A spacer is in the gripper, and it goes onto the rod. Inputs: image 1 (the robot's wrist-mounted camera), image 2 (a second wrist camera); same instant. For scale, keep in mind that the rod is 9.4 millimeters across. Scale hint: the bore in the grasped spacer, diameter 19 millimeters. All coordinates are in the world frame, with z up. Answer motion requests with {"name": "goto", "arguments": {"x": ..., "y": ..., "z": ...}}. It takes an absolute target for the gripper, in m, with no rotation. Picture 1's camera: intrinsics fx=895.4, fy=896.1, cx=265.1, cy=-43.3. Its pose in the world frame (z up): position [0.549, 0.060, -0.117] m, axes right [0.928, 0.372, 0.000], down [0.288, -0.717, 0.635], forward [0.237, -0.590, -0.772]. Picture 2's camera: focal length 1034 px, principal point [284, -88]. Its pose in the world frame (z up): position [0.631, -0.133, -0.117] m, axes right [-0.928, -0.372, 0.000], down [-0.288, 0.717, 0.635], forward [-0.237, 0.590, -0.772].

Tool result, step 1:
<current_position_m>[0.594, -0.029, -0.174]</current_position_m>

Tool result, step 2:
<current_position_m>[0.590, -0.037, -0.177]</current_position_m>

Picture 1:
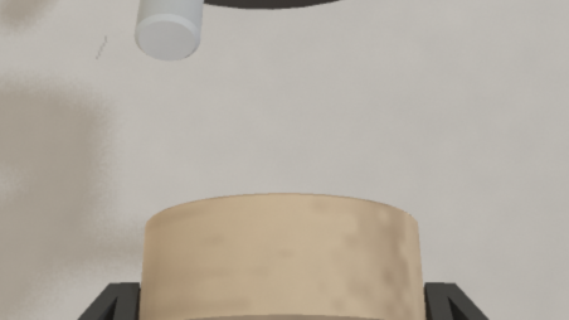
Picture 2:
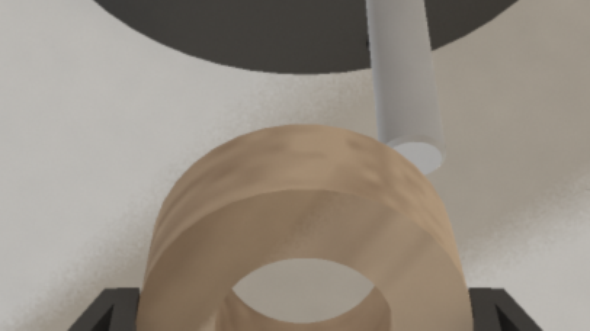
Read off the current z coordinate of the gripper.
-0.177 m

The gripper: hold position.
{"name": "goto", "arguments": {"x": 0.590, "y": -0.037, "z": -0.177}}

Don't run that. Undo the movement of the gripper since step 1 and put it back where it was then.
{"name": "goto", "arguments": {"x": 0.594, "y": -0.029, "z": -0.174}}
